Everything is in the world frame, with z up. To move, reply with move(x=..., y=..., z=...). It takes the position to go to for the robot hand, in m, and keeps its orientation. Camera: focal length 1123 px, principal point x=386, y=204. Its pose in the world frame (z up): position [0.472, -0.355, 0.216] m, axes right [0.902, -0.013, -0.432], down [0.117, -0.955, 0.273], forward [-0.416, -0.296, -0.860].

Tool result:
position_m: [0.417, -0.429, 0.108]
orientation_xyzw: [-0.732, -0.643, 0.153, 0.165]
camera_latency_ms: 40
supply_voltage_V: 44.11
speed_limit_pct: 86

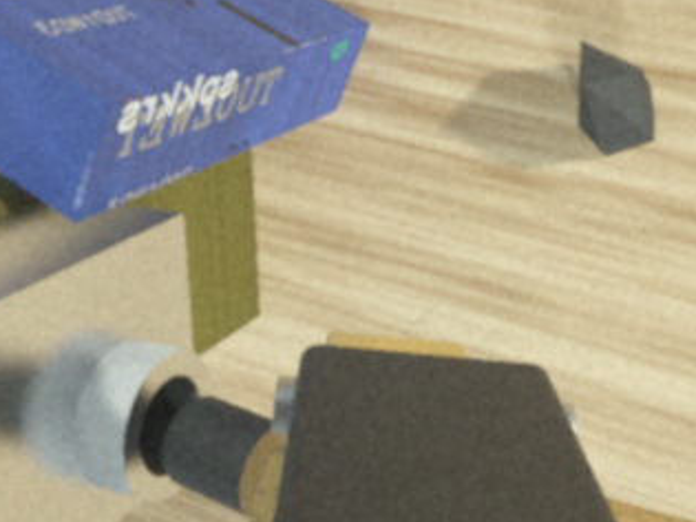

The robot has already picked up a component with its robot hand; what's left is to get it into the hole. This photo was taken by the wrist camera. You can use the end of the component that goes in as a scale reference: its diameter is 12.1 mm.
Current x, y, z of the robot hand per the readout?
[0.417, -0.429, 0.108]
